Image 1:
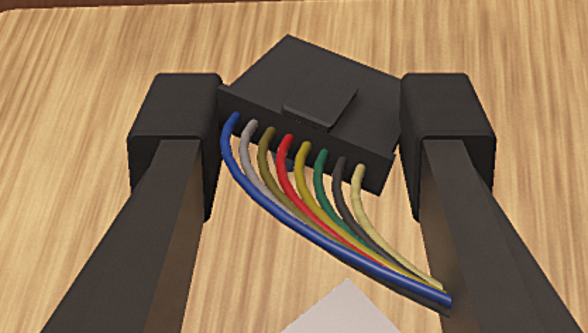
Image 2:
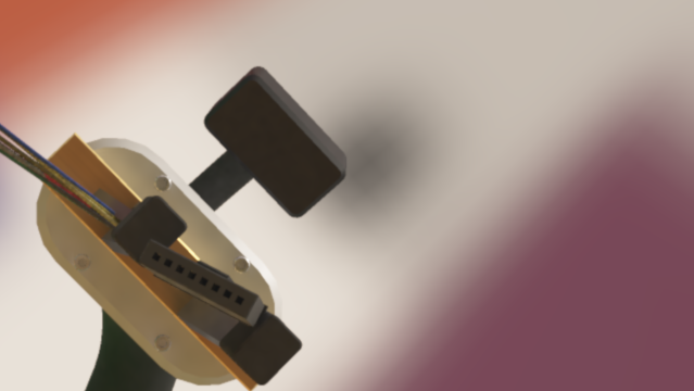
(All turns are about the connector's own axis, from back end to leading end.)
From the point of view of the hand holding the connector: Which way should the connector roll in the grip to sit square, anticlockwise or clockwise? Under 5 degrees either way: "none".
anticlockwise
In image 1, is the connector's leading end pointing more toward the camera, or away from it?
away
